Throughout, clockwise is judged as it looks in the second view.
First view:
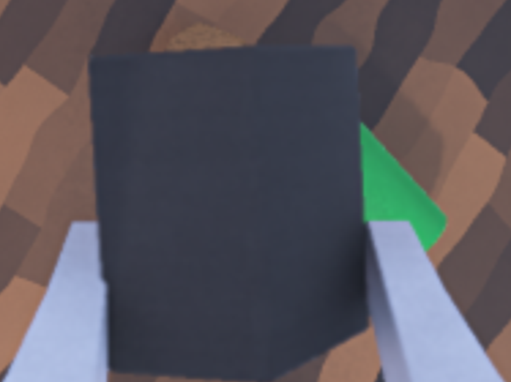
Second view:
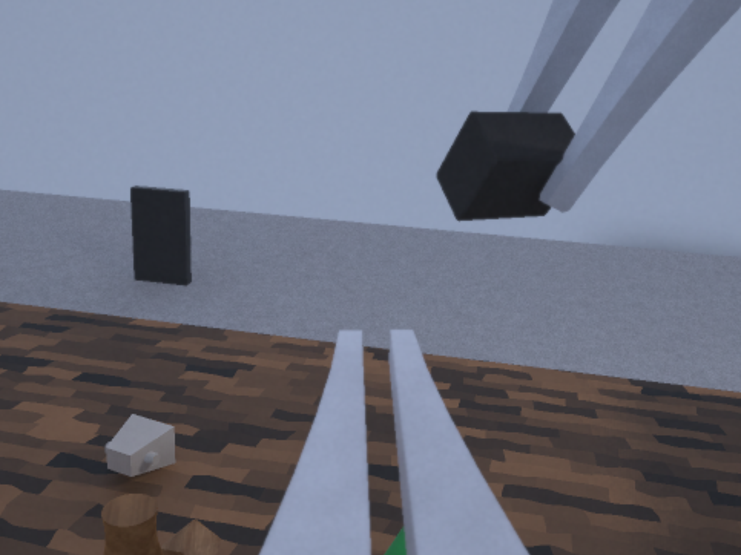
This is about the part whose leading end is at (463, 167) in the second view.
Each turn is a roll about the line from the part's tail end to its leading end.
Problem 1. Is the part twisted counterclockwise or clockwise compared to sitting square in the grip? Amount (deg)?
Clockwise, 30 deg
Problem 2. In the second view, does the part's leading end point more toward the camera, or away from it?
Toward
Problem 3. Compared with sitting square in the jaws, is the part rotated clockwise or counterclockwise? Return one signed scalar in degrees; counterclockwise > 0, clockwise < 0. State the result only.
-30
